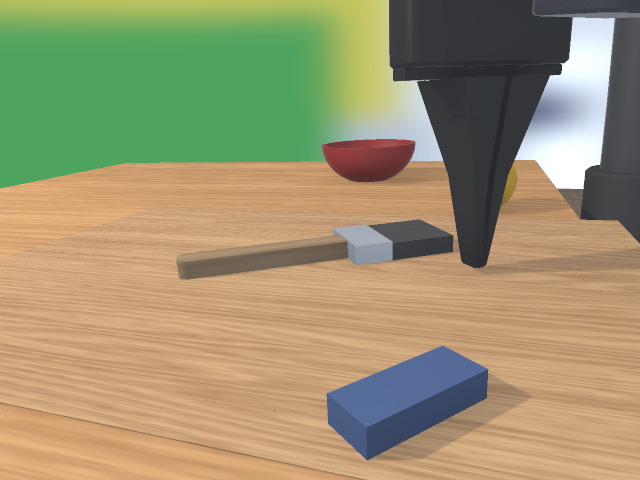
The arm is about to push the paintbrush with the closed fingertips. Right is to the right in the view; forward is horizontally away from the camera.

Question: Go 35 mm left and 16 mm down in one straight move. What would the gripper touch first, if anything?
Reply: The table
